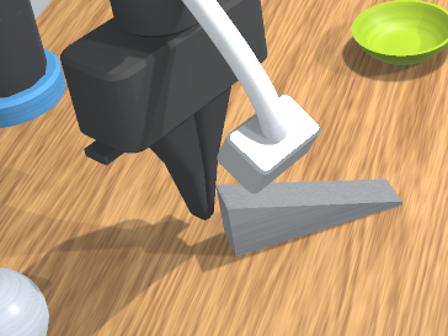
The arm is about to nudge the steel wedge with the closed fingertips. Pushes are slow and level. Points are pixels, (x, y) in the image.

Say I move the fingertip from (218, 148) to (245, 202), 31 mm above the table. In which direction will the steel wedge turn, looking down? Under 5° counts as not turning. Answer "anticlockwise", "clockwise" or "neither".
anticlockwise
